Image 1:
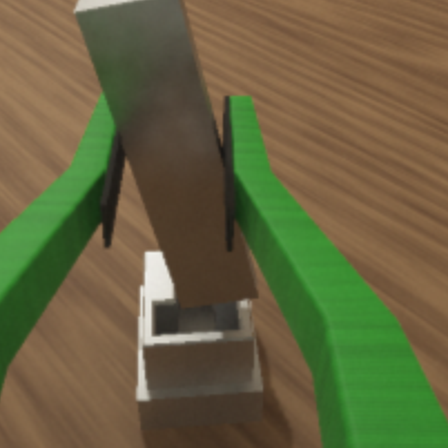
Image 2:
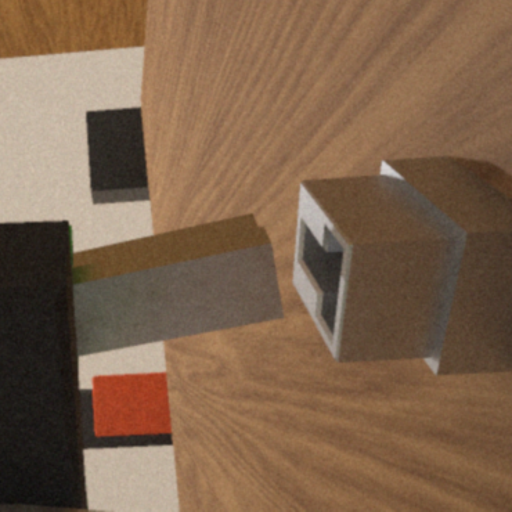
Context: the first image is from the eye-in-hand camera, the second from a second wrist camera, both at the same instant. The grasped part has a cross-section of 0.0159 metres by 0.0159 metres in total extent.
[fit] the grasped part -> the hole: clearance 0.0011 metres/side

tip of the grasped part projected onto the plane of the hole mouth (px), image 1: (219,299)
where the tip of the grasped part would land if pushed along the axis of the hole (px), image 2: (324,248)
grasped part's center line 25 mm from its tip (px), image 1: (193,183)
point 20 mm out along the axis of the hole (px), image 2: (204,273)
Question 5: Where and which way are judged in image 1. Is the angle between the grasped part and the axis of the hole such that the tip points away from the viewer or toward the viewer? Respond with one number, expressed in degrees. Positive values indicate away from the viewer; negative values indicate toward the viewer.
-2
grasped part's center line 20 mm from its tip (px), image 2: (153,276)
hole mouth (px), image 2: (316,266)
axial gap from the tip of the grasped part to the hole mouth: 10 mm
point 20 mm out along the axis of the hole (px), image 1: (193,229)
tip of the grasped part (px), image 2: (265,252)
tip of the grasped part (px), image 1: (219,269)
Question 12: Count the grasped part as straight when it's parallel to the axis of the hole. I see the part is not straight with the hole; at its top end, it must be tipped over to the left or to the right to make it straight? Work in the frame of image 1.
It must be tipped to the right.
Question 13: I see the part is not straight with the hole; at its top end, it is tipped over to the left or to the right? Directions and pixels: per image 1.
It is tipped to the left.
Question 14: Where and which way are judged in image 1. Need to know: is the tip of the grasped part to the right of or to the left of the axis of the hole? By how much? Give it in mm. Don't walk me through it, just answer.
5 mm right
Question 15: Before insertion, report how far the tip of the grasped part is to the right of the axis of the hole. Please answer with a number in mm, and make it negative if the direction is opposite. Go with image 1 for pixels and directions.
5
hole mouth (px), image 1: (195,291)
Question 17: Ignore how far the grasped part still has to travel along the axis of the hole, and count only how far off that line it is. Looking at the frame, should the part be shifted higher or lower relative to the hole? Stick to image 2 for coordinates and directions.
Lower
